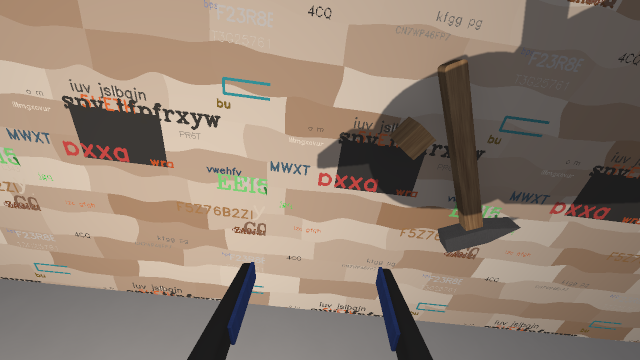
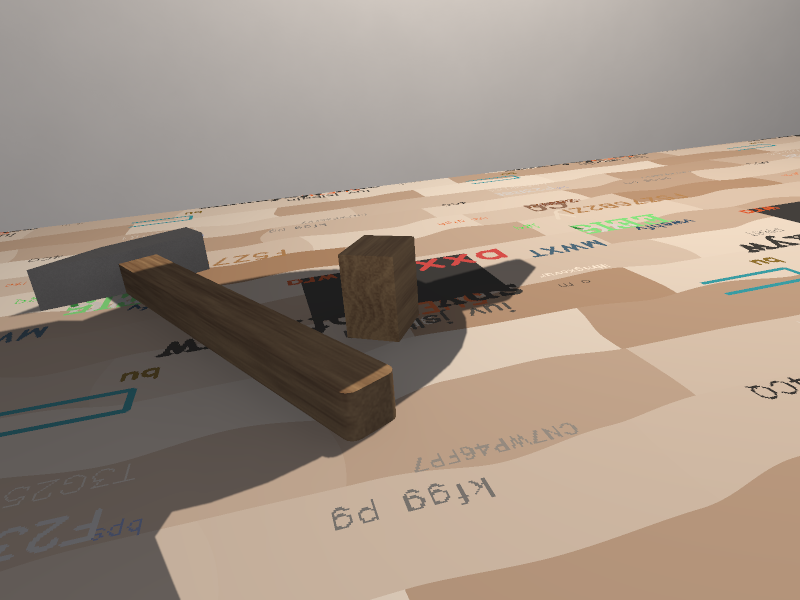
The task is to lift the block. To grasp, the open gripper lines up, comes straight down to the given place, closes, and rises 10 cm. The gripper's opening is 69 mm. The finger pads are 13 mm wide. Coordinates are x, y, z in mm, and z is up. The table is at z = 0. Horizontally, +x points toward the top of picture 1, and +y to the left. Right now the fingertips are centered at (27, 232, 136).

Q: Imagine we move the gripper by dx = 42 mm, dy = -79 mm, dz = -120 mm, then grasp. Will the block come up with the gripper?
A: Yes

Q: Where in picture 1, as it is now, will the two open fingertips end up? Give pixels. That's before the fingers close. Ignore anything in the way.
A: (367, 138) and (441, 141)

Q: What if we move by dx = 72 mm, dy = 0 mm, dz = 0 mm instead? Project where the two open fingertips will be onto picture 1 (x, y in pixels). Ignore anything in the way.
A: (235, 148) and (394, 155)

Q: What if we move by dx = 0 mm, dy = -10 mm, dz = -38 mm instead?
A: (282, 228) and (379, 232)

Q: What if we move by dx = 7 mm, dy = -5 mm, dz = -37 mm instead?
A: (275, 220) and (374, 224)

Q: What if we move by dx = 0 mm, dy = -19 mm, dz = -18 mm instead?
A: (292, 248) and (401, 252)

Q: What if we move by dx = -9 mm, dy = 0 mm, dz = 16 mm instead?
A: (249, 306) and (381, 312)

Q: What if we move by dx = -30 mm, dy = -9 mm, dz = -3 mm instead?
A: (277, 300) and (385, 304)

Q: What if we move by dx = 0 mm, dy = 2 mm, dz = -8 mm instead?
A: (255, 258) and (370, 263)
